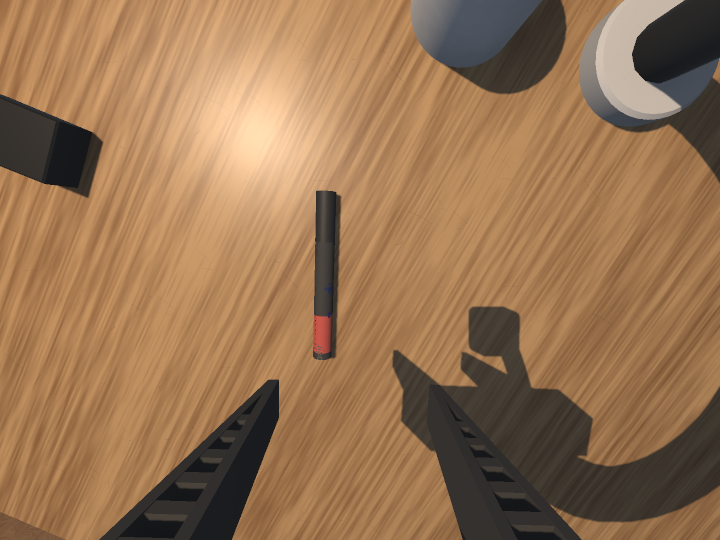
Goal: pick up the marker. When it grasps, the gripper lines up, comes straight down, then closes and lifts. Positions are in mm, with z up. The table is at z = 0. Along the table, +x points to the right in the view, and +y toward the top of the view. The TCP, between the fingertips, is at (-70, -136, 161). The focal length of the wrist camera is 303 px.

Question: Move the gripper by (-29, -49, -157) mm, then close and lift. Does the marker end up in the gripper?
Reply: Yes.

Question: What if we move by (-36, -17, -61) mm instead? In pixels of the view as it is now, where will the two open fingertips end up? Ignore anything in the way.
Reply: (245, 362) and (338, 365)

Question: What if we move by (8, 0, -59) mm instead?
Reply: (322, 336) and (418, 339)
